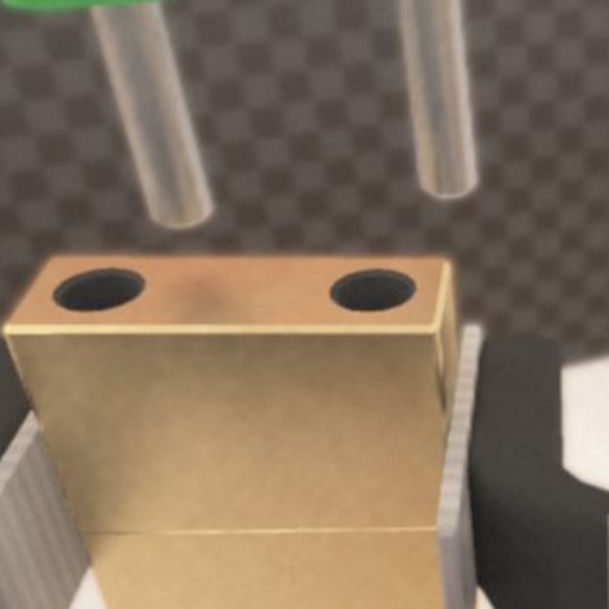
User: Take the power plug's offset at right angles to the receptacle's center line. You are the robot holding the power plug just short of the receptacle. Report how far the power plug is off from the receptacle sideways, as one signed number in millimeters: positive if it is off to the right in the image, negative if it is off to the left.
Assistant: +7 mm

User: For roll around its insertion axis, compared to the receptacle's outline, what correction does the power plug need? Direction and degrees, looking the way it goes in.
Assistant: Clockwise 12°

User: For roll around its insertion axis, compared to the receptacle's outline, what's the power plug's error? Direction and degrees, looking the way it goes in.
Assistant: Counterclockwise 12°

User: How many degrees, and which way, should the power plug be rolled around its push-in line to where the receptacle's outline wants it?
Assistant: 12° clockwise.

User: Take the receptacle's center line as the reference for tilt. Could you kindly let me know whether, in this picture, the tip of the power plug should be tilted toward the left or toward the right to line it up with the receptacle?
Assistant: The tip should be tilted toward the left.

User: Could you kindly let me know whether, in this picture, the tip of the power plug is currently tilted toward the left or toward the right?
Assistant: The tip is tilted toward the right.

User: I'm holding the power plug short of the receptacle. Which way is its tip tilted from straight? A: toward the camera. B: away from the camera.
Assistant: B

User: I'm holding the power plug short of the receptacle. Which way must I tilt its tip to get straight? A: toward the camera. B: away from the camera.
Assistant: A

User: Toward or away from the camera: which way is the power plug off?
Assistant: Away from the camera

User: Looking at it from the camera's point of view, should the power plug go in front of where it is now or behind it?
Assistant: front

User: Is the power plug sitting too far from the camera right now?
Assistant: Yes
